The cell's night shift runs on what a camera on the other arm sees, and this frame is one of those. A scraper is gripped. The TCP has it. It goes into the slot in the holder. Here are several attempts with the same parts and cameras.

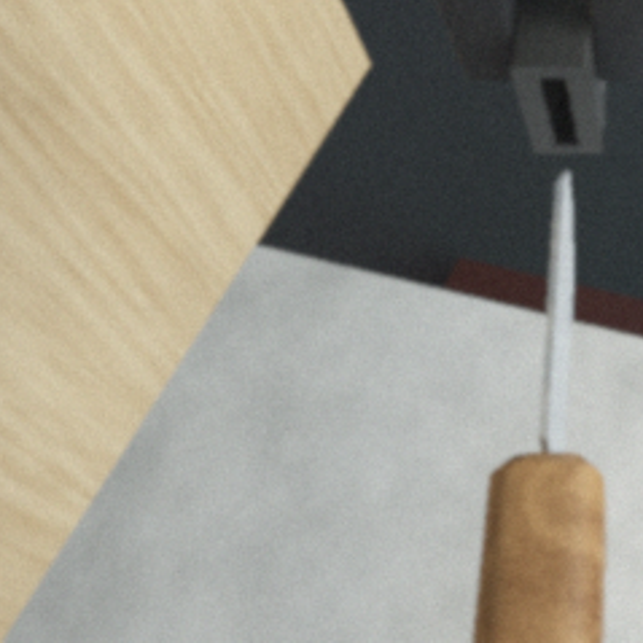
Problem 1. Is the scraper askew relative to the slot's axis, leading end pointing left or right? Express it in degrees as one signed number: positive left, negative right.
0
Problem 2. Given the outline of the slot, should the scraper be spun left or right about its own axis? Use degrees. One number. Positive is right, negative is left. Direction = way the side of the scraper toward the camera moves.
-1

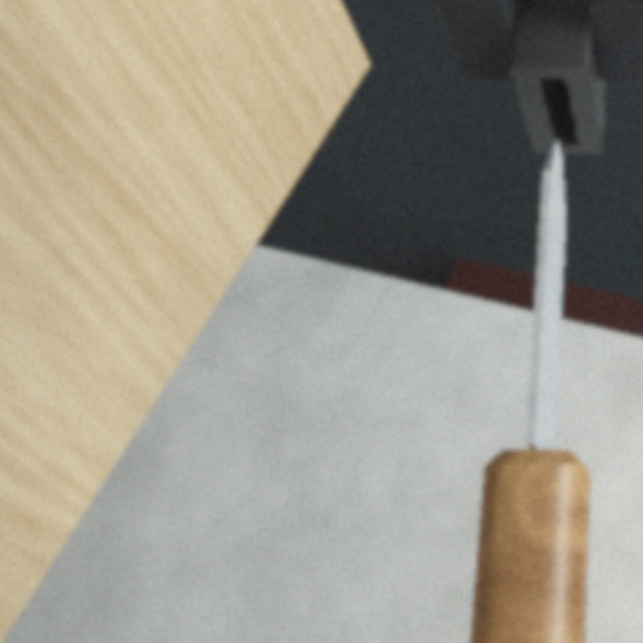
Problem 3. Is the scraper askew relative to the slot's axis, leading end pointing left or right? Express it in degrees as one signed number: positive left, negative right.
0
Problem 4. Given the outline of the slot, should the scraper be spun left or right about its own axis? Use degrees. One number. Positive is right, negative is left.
0

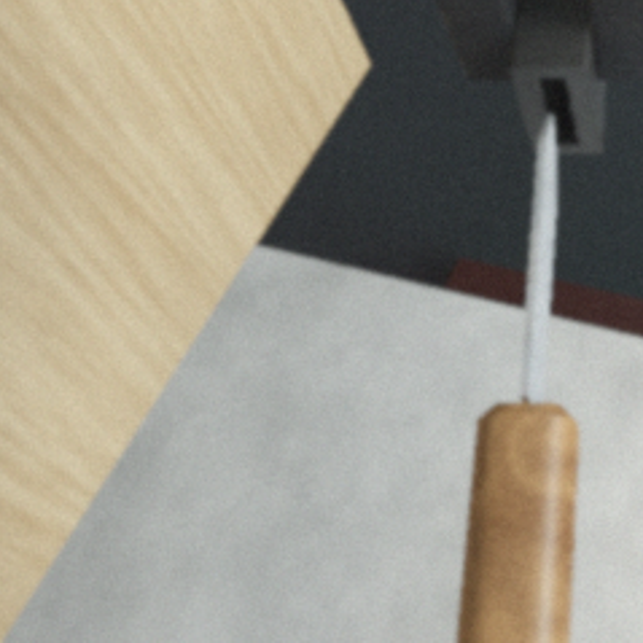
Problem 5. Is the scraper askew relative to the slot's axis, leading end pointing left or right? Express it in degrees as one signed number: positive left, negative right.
0
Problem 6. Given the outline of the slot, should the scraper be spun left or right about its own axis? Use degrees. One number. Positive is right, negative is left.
-2

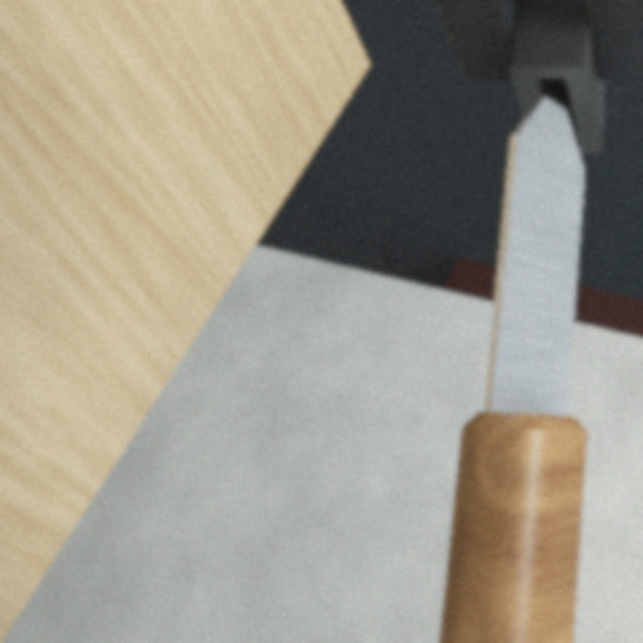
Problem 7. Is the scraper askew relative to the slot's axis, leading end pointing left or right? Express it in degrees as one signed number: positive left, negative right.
-1
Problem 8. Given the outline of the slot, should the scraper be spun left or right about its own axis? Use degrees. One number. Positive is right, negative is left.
20

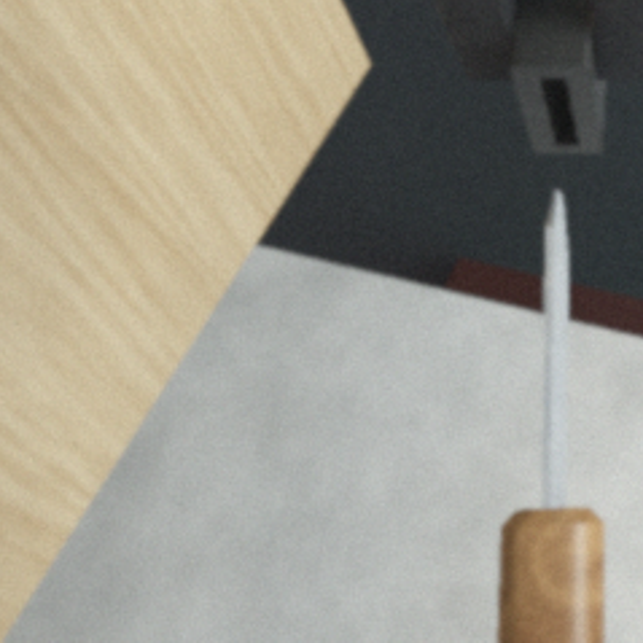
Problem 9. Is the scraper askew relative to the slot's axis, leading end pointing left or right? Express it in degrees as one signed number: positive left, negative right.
2
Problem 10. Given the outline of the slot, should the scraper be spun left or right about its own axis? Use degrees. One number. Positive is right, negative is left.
0

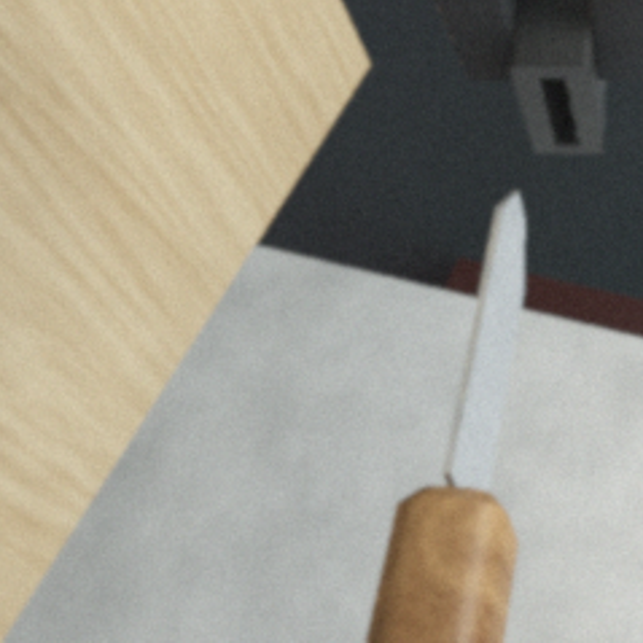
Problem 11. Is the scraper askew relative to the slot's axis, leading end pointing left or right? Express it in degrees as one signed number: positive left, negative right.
-5
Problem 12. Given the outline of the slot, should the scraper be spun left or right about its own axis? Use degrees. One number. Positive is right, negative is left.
1

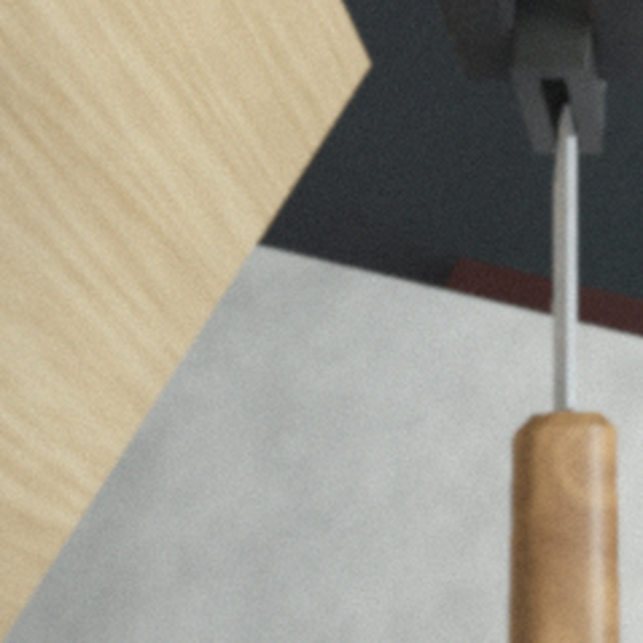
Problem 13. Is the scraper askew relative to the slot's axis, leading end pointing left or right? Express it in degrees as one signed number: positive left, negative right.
3
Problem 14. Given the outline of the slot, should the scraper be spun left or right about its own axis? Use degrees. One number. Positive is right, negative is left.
-11

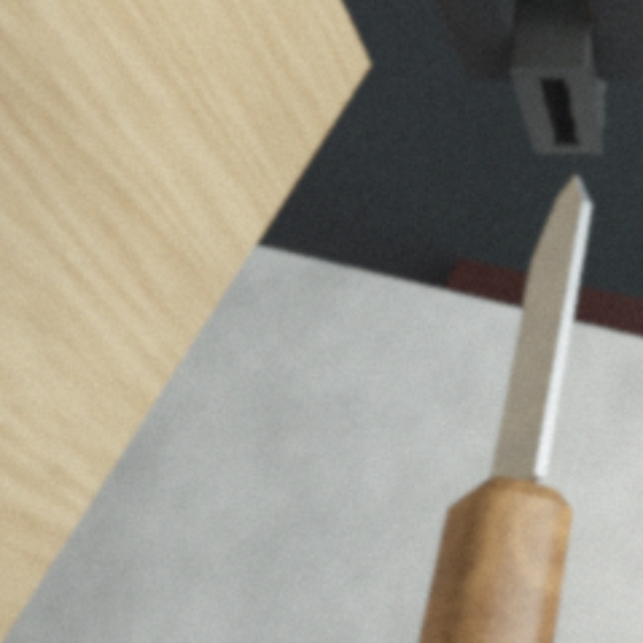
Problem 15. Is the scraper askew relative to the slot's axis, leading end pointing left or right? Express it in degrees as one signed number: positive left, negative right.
-7
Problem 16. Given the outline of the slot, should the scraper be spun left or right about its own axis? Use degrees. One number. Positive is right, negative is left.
-24
